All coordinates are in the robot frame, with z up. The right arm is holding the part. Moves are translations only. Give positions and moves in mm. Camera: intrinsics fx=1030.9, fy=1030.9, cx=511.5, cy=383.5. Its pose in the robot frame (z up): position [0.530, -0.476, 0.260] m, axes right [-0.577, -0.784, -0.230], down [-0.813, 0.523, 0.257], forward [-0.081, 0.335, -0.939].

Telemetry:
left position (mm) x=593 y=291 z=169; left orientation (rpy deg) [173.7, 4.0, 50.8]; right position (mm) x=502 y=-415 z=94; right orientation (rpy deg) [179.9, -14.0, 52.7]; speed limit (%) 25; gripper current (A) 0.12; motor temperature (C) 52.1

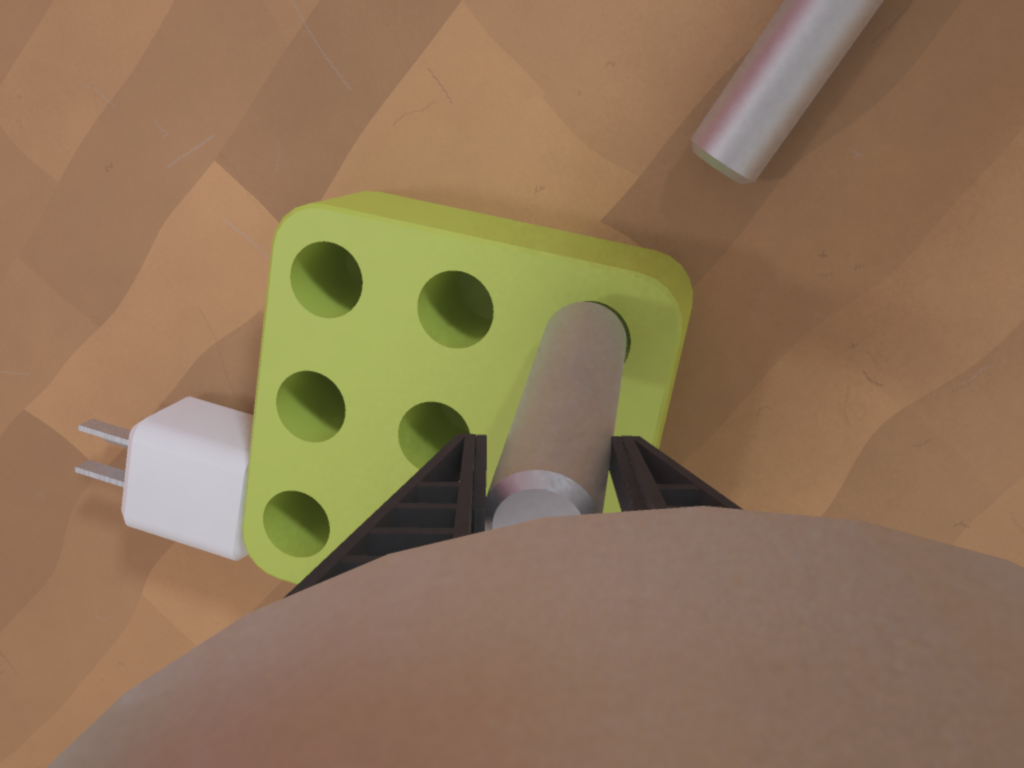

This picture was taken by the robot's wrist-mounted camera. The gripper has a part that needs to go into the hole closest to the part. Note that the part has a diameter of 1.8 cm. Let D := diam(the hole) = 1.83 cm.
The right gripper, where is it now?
x=502 y=-415 z=94

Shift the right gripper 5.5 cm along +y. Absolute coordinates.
x=502 y=-360 z=94
